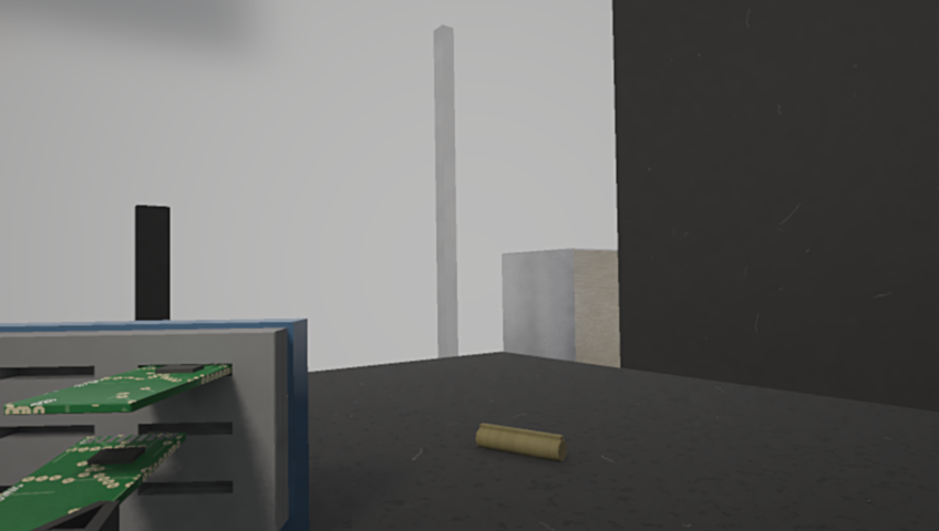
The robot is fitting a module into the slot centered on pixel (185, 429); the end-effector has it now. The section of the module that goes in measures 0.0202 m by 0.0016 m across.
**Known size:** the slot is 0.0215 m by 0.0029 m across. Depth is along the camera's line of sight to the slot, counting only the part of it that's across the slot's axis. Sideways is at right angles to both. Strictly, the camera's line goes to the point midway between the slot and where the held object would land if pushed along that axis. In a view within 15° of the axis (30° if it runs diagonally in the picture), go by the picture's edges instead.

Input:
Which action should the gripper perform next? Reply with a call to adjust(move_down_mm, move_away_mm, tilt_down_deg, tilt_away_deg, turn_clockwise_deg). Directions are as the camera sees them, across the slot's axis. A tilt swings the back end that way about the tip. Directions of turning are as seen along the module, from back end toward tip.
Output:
adjust(3.2, -5.2, -7, 1, 0)
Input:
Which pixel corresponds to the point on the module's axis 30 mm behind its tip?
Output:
(51, 506)
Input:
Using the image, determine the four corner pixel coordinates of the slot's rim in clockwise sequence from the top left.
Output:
(137, 423), (232, 421), (232, 434), (137, 436)
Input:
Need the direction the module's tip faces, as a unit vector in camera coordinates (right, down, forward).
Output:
[-0.10, -0.08, 0.99]
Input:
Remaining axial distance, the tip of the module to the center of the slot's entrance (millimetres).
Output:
9.0 mm
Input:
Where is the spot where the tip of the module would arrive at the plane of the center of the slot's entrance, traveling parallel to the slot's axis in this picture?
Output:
(158, 427)
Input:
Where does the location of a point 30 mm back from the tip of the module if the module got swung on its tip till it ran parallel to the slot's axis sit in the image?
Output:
(35, 487)
